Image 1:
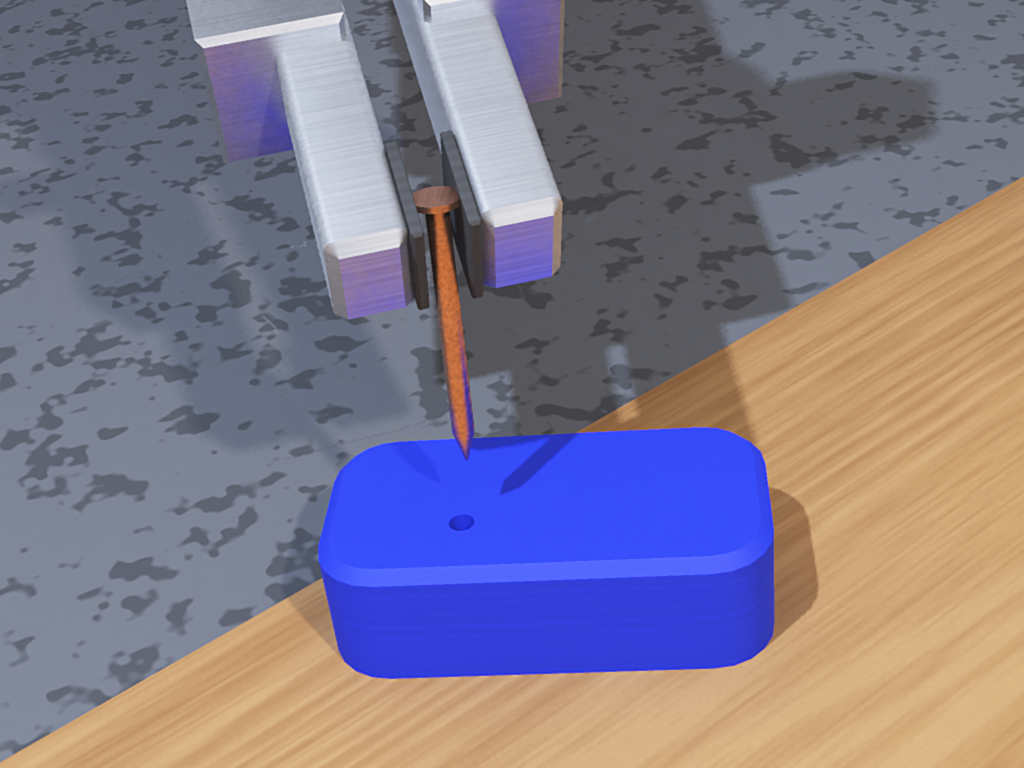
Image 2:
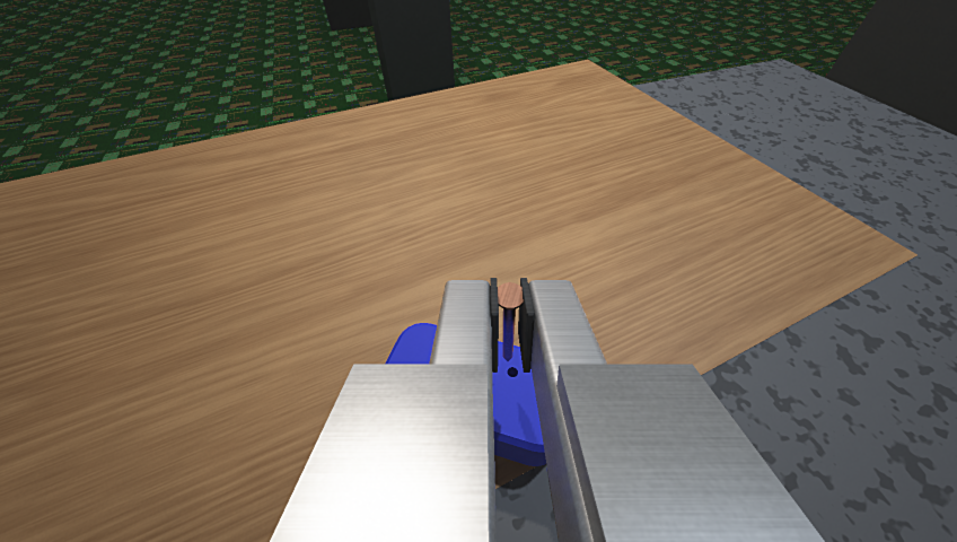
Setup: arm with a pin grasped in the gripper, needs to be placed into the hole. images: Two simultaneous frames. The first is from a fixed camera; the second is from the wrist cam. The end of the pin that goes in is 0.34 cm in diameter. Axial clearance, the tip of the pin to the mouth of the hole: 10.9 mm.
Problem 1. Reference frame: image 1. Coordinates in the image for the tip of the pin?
[466, 459]
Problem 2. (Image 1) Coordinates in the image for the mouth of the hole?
[461, 522]
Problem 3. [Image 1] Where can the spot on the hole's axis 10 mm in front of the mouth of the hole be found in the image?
[453, 471]
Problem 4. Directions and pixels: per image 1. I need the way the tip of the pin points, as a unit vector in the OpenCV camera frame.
[0.09, 0.87, 0.49]
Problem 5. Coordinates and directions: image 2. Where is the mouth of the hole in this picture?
[512, 372]
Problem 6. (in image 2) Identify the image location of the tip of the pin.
[507, 361]
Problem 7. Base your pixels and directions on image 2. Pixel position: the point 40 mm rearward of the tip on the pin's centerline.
[509, 301]
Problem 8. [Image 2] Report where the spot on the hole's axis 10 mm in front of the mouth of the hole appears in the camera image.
[514, 359]
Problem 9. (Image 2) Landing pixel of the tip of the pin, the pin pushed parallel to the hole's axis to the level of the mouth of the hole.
[506, 374]
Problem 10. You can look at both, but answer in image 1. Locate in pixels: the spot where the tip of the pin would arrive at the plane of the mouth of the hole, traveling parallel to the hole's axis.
[475, 515]
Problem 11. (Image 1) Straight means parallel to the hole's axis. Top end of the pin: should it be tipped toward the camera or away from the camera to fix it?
toward
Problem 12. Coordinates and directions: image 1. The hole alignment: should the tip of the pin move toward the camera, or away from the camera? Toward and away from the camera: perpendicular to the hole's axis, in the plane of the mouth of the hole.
Toward
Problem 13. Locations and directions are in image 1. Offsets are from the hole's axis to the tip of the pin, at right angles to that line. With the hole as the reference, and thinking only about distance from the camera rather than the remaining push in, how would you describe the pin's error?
Further from the camera than the target
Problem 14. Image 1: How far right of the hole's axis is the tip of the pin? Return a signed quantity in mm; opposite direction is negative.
2.2
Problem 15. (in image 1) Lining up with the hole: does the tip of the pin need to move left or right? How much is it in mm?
Left, 2.2 mm
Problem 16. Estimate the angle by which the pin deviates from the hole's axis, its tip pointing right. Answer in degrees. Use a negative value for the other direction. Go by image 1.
-1
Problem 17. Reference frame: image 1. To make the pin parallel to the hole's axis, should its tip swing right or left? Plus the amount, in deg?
Right, 1 degree
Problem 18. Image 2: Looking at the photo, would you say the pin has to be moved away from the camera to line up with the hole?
Yes
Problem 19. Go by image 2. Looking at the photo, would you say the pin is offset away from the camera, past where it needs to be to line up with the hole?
No
